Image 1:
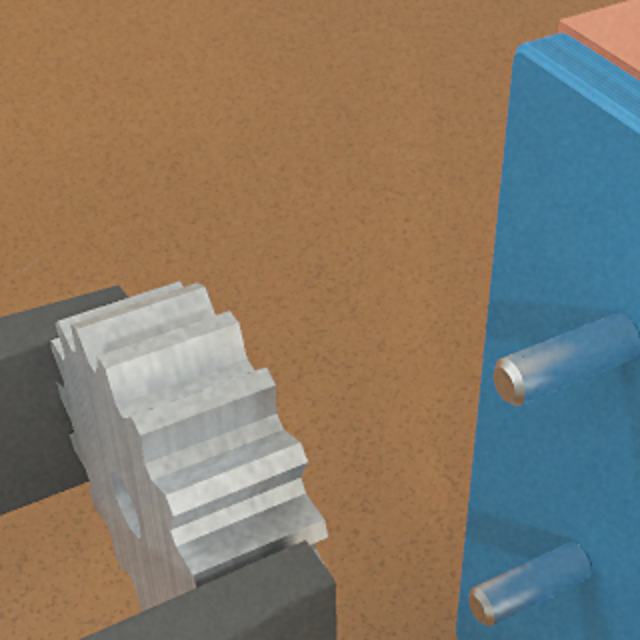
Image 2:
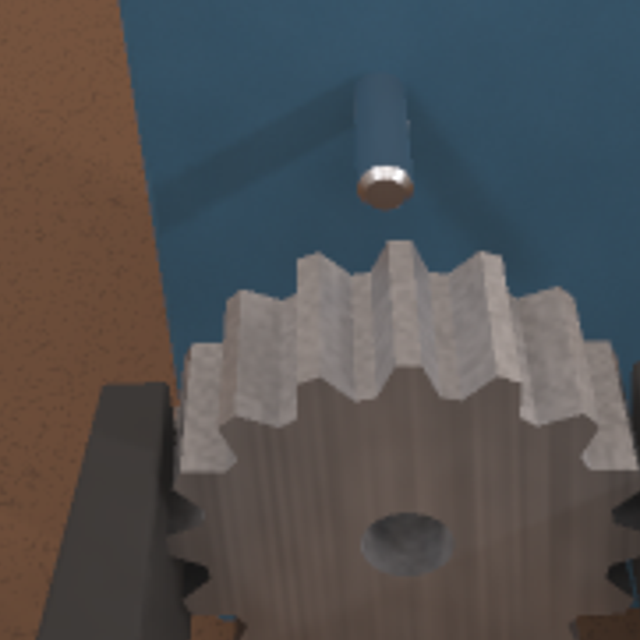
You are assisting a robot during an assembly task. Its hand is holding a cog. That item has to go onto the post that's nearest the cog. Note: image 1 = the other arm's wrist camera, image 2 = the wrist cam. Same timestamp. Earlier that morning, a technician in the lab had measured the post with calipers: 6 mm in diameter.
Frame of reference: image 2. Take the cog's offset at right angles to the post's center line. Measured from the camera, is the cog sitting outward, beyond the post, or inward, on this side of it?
Inward
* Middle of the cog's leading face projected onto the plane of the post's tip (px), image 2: (383, 159)
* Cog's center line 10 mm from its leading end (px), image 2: (405, 512)
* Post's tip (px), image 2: (385, 194)
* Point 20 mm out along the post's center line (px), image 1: (354, 444)
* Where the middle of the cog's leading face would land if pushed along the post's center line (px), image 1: (507, 354)
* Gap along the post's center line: 33.4 mm
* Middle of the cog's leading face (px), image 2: (399, 413)
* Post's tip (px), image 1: (503, 384)
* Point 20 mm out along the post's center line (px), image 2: (394, 335)
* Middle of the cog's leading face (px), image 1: (242, 457)
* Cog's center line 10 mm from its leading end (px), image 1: (153, 492)
